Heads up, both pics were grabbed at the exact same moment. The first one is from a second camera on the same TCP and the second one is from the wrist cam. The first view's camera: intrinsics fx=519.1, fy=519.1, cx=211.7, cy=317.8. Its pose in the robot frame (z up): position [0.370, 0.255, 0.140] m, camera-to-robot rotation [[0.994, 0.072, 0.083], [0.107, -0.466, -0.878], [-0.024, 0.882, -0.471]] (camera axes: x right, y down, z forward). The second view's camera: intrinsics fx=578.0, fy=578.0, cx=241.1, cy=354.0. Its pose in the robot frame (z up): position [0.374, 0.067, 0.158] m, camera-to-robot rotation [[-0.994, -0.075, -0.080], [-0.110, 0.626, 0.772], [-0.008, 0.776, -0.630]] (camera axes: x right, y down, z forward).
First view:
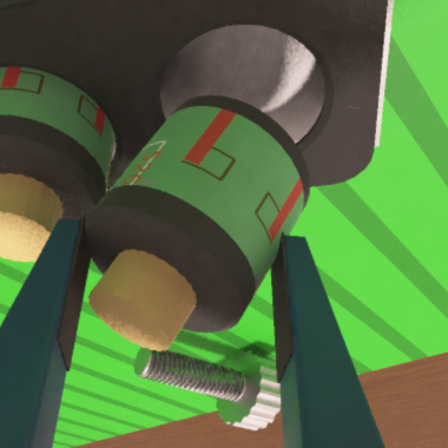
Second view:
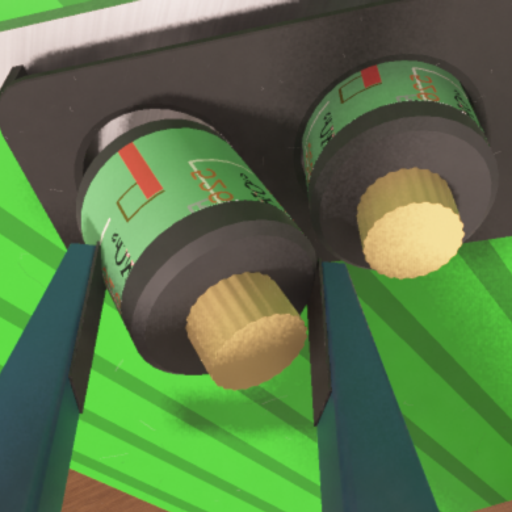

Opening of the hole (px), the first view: (242, 107)
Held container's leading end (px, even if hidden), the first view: (238, 163)
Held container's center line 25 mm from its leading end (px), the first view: (192, 229)
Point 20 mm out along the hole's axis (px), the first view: (242, 163)
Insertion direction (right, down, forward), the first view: [0.02, -0.88, 0.47]
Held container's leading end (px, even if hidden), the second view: (159, 197)
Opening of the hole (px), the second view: (164, 189)
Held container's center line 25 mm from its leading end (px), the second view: (199, 260)
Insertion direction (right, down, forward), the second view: [0.01, -0.78, 0.63]
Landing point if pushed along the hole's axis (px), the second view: (164, 166)
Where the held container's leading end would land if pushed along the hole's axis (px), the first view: (238, 127)
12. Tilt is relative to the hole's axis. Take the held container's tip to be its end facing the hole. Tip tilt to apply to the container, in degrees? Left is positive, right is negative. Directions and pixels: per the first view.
+26°
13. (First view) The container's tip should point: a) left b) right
a
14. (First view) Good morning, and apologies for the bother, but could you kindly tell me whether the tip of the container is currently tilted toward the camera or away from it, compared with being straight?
Away
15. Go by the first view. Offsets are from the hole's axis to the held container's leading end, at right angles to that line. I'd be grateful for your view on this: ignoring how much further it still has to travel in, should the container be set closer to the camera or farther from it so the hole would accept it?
closer
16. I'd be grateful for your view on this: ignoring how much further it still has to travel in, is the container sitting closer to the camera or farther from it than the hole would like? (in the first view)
farther
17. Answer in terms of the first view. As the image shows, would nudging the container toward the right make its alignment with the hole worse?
No
